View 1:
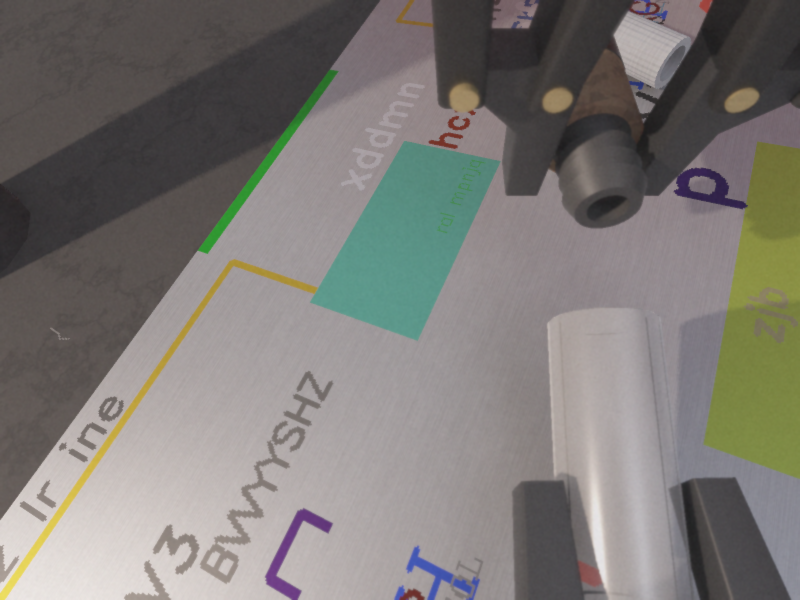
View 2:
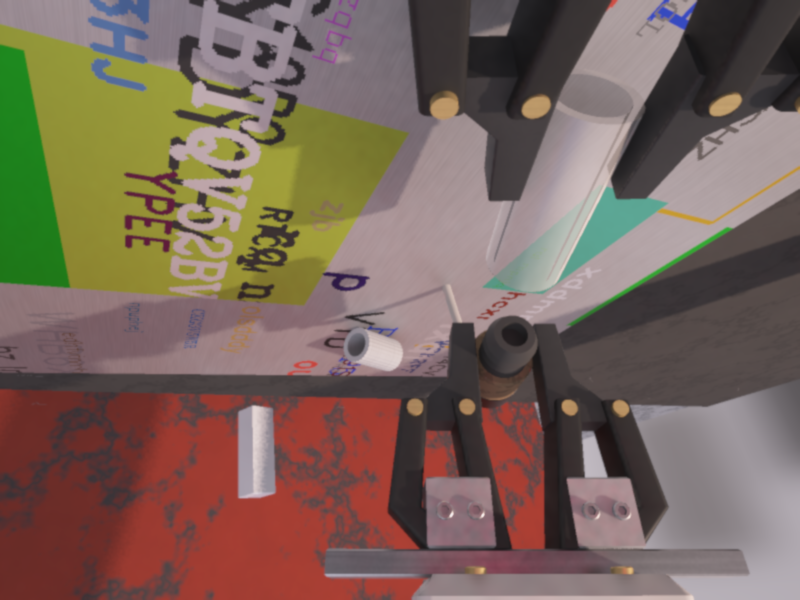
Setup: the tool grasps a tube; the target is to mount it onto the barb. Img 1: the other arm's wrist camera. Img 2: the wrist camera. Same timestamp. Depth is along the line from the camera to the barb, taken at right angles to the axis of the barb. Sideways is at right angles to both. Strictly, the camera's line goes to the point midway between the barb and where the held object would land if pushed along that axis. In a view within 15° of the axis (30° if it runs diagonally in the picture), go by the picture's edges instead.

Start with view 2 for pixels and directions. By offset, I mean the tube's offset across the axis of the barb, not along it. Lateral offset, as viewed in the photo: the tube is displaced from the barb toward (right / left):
Left
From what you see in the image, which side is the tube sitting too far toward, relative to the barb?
The left
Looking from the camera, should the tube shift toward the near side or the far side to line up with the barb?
Near side
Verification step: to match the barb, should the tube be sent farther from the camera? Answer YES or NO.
NO
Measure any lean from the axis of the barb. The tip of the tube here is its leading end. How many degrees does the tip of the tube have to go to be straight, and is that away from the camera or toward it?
11°, away from the camera
